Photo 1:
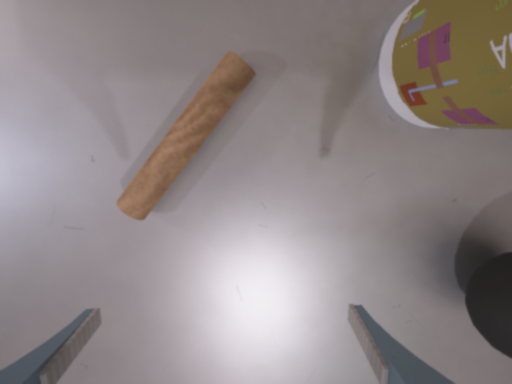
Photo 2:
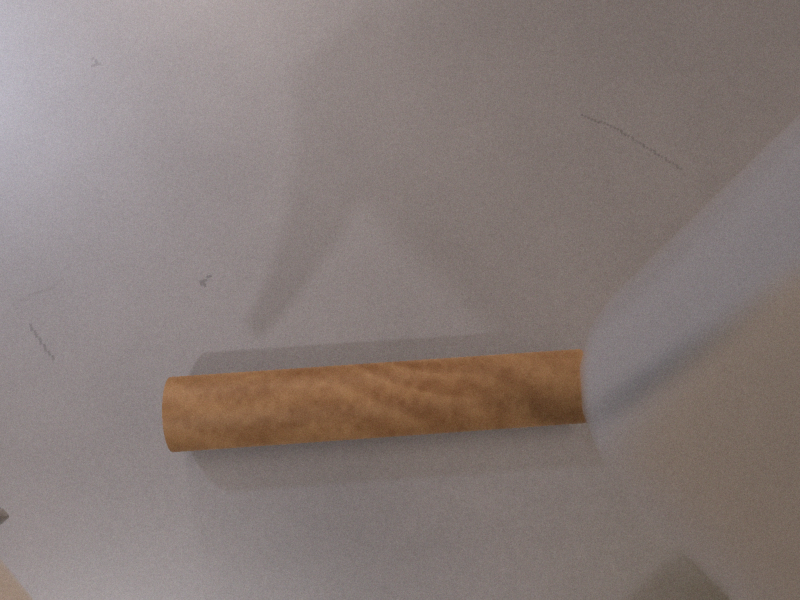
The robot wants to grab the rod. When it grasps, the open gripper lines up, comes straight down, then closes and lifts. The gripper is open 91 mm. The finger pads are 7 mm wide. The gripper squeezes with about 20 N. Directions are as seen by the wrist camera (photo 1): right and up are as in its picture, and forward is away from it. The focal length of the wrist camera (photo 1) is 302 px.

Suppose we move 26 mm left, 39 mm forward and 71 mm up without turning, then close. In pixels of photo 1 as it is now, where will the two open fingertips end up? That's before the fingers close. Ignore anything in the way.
[88, 139] and [271, 138]

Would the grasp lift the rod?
No

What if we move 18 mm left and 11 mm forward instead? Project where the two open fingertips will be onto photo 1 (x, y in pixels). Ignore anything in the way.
[71, 304] and [296, 300]
